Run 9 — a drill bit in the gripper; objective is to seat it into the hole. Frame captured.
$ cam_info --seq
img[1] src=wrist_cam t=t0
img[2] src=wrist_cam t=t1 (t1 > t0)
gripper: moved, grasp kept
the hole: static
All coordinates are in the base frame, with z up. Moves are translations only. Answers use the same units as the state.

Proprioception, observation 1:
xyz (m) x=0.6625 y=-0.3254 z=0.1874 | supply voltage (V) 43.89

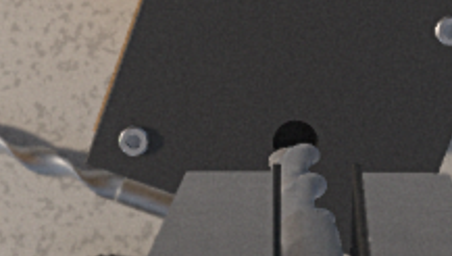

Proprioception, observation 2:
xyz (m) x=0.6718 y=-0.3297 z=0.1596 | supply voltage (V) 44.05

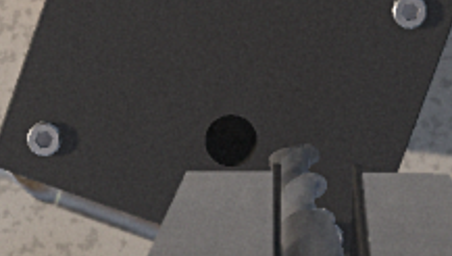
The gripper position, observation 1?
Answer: x=0.6625 y=-0.3254 z=0.1874
